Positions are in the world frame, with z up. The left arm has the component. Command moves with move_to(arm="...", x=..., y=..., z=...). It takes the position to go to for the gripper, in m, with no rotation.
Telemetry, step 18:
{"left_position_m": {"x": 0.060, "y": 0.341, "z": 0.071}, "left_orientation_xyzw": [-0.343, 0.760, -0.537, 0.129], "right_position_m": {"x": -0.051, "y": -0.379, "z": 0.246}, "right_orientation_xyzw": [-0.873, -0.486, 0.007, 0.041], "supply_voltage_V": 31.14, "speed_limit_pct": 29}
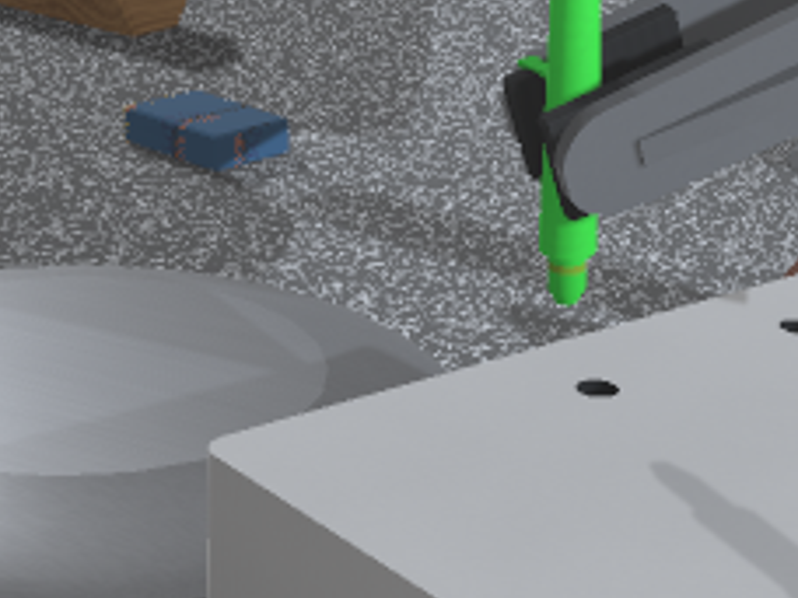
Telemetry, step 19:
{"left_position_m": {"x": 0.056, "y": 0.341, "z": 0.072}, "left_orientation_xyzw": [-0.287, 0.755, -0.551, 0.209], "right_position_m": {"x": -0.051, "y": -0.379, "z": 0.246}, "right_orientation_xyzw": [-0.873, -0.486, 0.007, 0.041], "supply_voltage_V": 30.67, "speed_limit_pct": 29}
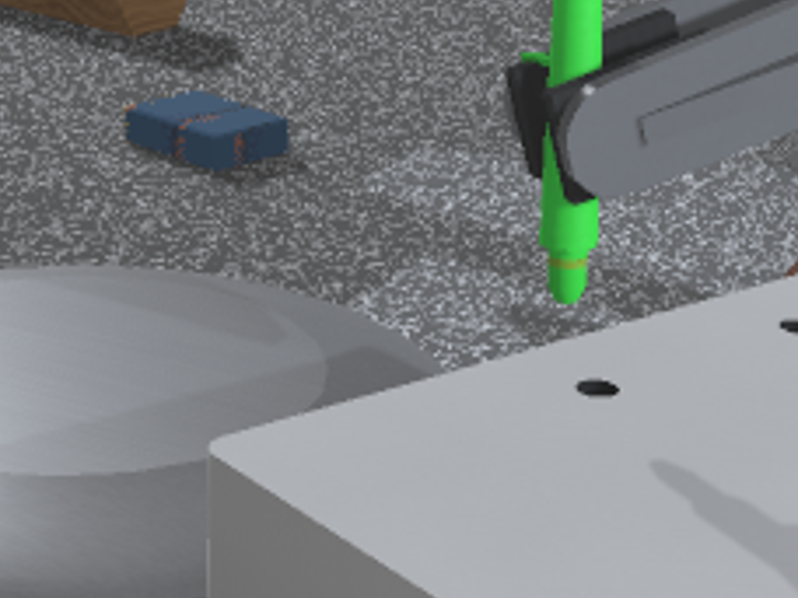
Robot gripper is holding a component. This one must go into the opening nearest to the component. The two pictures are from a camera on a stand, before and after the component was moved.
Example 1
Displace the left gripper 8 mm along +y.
move_to(arm="left", x=0.056, y=0.349, z=0.072)
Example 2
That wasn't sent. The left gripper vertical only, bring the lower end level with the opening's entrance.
move_to(arm="left", x=0.056, y=0.341, z=0.062)
